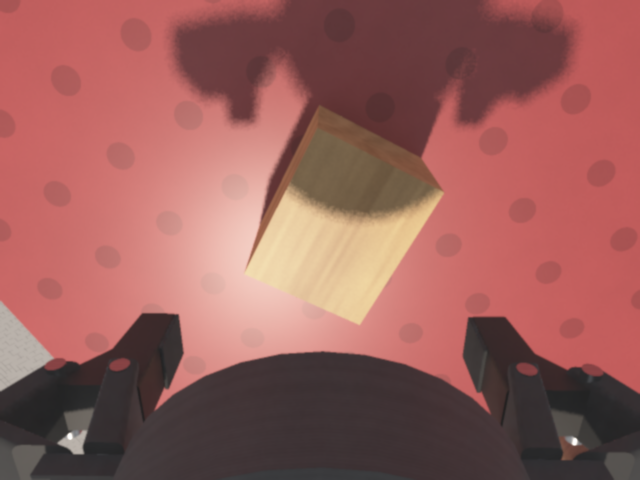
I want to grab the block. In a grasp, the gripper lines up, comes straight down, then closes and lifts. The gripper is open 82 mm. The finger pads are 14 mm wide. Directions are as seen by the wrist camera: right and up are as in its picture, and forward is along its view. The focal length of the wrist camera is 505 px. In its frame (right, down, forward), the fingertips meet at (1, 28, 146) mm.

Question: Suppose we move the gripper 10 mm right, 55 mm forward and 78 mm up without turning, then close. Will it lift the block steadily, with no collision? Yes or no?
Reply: No

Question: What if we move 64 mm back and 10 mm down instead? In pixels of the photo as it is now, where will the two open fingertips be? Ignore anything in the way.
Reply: (75, 463) and (576, 469)

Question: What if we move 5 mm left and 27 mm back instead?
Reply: (129, 354) and (475, 358)
